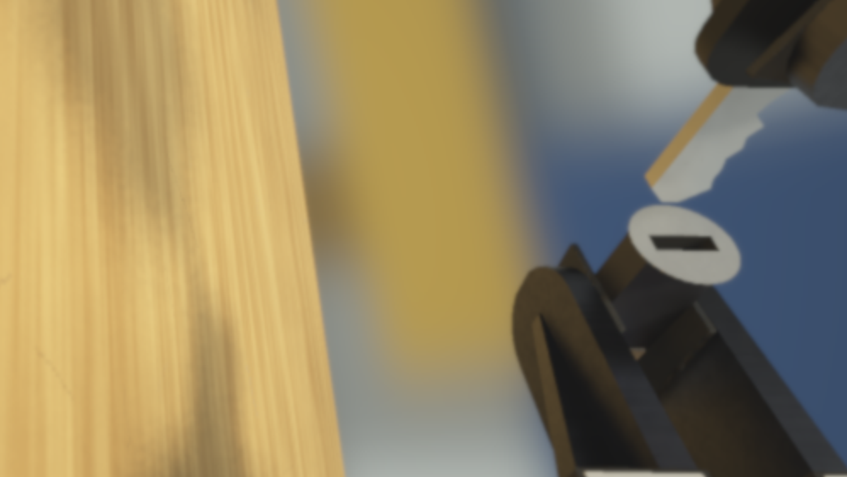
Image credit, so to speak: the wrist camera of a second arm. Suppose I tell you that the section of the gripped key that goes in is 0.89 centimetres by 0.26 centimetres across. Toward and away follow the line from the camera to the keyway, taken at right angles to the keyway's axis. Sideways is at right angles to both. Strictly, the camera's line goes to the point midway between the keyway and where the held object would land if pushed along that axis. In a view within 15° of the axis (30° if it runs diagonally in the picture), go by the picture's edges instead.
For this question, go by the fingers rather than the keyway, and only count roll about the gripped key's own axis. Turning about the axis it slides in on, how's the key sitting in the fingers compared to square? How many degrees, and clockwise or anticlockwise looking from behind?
11 degrees clockwise
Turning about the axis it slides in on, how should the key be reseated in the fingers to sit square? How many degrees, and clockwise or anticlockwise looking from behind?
11 degrees anticlockwise
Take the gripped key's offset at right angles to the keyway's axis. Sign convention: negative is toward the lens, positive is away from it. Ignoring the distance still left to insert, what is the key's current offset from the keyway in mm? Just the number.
6.6
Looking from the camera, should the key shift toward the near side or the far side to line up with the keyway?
Near side
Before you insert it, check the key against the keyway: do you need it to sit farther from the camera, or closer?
Closer
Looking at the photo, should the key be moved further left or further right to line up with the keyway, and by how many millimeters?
Further right, 5.8 mm
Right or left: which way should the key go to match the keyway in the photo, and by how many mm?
Right, 5.8 mm
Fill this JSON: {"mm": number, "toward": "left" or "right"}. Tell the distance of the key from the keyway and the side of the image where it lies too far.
{"mm": 5.8, "toward": "left"}
